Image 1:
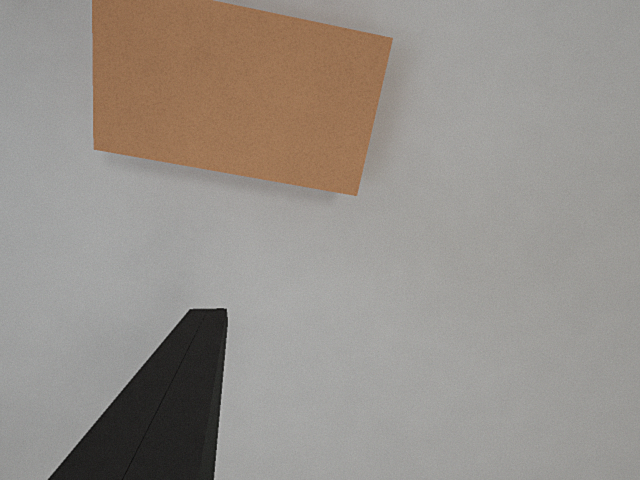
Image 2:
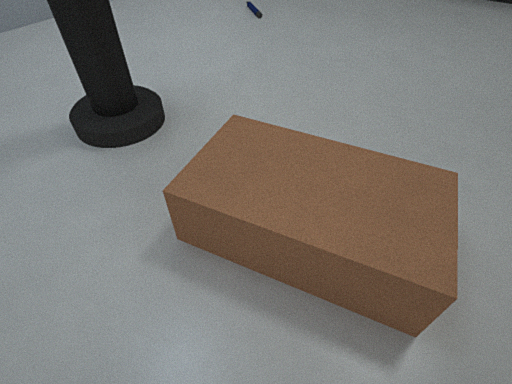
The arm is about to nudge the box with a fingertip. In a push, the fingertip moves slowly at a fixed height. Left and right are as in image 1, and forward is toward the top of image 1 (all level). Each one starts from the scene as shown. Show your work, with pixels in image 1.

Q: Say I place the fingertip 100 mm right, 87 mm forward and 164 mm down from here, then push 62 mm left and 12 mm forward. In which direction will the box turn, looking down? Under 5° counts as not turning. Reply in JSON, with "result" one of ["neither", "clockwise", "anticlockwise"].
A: Center of mass: [243, 92]
Path: [410, 53] to [311, 32]
Looking along the push, its line passes 42 mm right of the center of mass.
Pushing on the right turns it counterclockwise.
Answer: {"result": "anticlockwise"}

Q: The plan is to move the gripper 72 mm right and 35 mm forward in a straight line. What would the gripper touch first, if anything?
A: Path of the gripper's tip: [209, 313] to [415, 222]
Height above the table: 183 mm to 183 mm
Nothing is in the way.
Answer: Nothing

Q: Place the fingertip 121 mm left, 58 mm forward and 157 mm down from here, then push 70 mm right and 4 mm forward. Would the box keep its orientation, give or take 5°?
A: Center of mass: [243, 92]
Path: [62, 102] to [172, 96]
The line of the push goes through the center of mass.
That leaves almost no lever to turn it.
Answer: Yes

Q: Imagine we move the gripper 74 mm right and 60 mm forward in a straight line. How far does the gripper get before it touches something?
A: Path of the gripper's tip: [209, 313] to [428, 145]
Height above the table: 183 mm to 183 mm
Nothing is in the way.
Answer: All the way

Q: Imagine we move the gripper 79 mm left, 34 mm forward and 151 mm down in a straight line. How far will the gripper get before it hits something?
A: Path of the gripper's tip: [209, 313] to [132, 143]
Height above the table: 183 mm to 31 mm
After 153 mm, a finger hits the box at [137, 151].
Answer: About 153 mm

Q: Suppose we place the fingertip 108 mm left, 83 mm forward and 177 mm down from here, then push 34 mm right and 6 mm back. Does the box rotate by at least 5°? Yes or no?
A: Center of mass: [243, 92]
Path: [89, 59] to [143, 70]
The line of the push goes through the center of mass.
That leaves almost no lever to turn it.
Answer: No

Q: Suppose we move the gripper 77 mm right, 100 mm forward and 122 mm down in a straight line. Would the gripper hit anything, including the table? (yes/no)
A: Path of the gripper's tip: [209, 313] to [386, 26]
Height above the table: 183 mm to 61 mm
Nothing is in the way.
Answer: no
